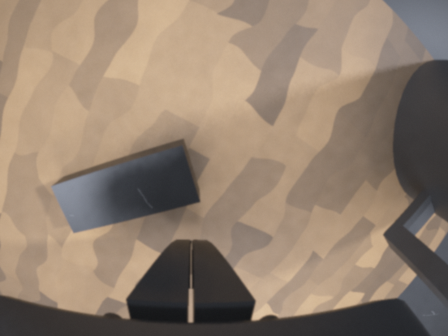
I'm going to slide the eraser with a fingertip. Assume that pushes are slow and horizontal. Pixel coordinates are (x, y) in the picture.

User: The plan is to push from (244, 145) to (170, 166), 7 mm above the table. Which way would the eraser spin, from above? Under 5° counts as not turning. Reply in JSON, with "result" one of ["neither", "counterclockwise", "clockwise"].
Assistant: {"result": "neither"}
